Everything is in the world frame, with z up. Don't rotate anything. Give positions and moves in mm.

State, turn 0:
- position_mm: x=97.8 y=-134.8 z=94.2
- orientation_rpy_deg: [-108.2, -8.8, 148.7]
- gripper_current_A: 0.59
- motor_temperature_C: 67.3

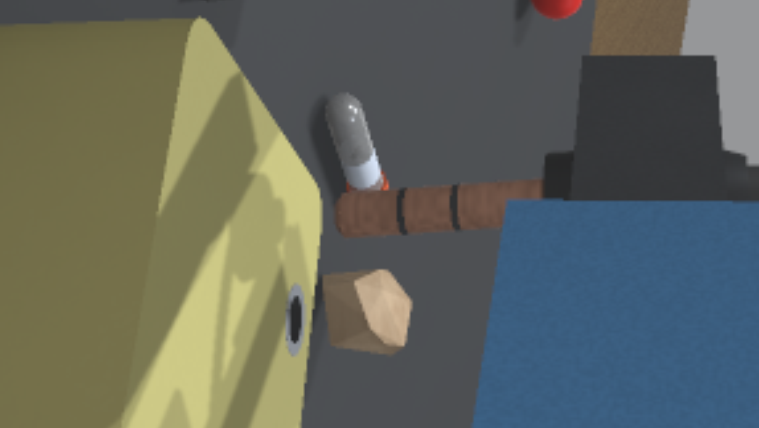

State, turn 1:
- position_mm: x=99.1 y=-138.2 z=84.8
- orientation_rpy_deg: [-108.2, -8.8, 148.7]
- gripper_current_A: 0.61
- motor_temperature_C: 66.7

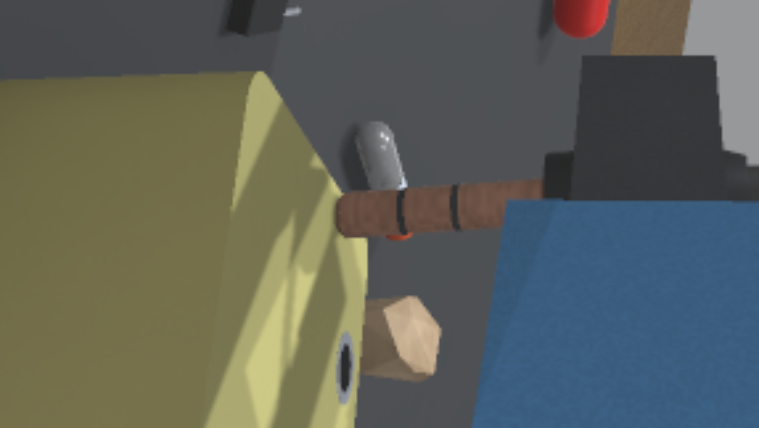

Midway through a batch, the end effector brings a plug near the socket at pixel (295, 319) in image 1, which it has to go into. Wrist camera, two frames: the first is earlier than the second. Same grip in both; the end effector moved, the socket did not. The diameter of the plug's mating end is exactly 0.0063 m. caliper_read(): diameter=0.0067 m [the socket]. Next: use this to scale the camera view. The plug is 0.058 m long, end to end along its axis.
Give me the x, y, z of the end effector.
x=99.1 y=-138.2 z=84.8
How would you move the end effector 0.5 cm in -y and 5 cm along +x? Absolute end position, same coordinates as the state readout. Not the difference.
x=149.1 y=-143.2 z=84.8
